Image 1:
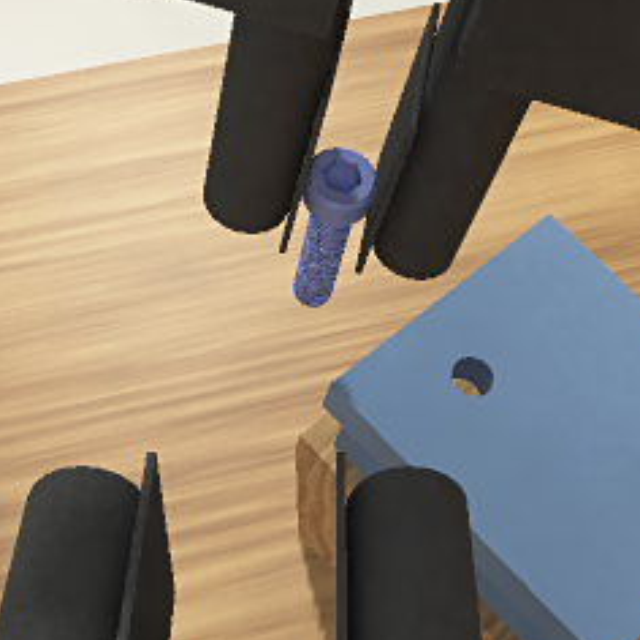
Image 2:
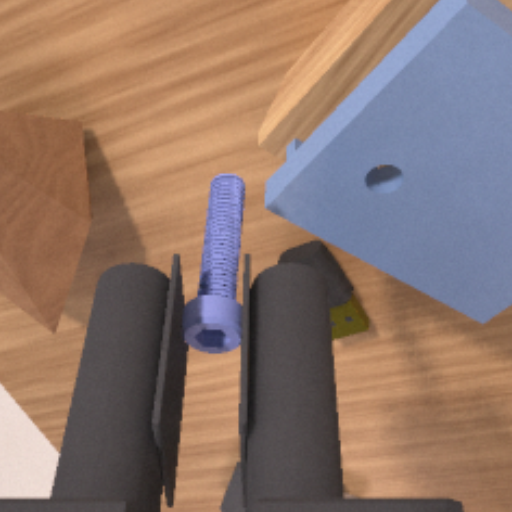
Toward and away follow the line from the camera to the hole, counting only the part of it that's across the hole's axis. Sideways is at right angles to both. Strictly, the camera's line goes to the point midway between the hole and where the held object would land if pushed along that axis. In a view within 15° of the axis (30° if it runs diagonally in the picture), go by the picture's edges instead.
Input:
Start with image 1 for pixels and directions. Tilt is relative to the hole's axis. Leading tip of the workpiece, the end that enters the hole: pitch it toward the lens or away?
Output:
Toward the lens
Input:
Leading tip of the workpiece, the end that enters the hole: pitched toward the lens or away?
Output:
Away
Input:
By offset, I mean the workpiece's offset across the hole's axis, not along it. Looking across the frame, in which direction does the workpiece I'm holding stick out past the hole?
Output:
To the left.
